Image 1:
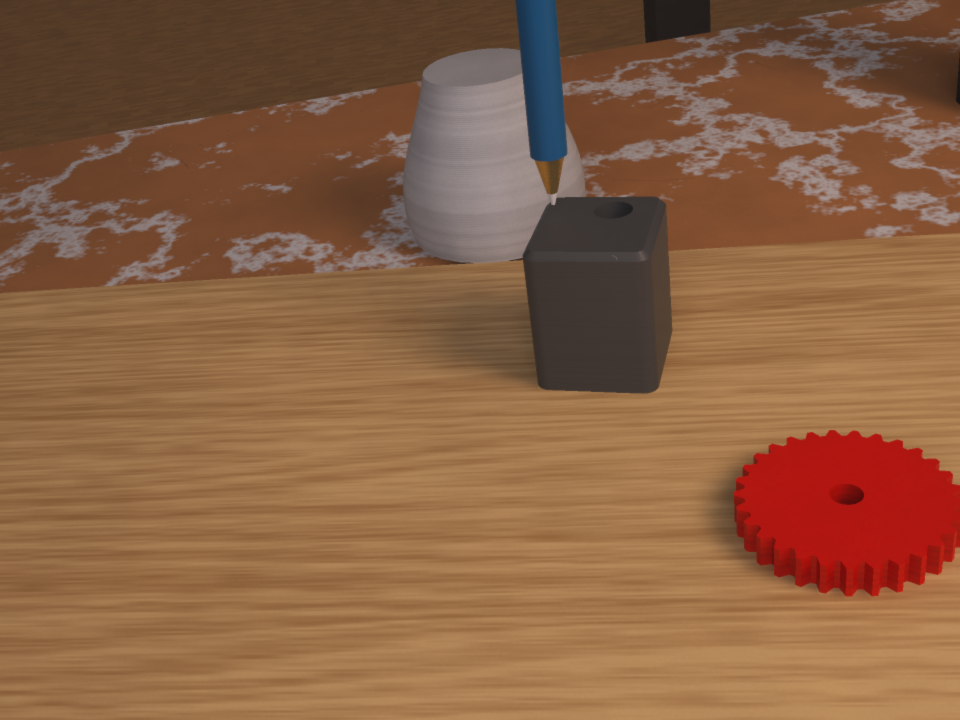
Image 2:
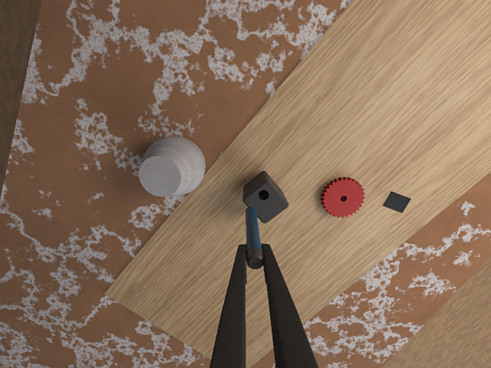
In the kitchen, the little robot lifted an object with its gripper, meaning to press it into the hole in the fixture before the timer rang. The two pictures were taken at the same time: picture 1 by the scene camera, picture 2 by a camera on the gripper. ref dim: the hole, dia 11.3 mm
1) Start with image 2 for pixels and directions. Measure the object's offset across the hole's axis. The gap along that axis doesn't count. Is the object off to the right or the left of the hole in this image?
The left
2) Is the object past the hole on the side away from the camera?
Yes
